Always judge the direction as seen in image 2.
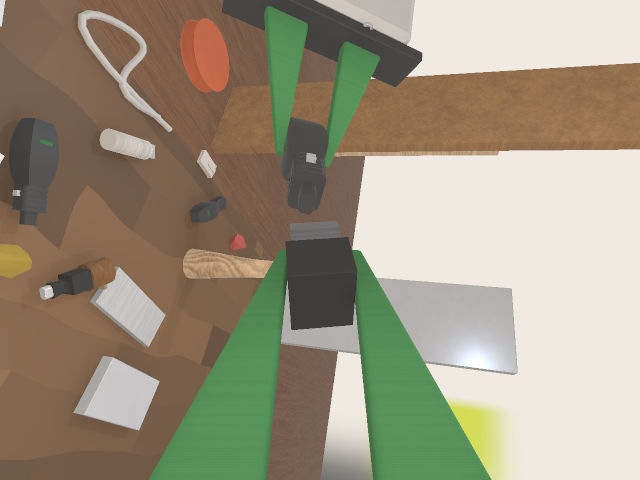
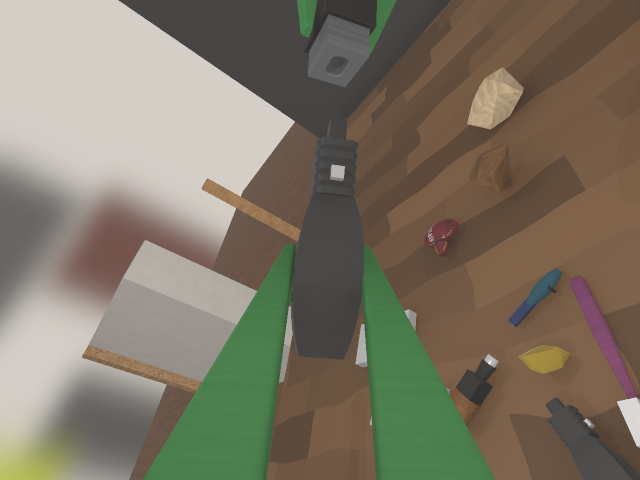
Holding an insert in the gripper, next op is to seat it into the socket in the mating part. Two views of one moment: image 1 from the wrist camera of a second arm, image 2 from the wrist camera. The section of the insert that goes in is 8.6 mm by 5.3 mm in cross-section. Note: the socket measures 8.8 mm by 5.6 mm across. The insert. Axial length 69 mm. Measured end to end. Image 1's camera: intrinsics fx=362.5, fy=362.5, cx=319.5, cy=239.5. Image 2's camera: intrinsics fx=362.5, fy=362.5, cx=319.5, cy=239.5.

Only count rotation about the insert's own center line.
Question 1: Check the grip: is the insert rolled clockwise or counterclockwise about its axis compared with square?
Clockwise
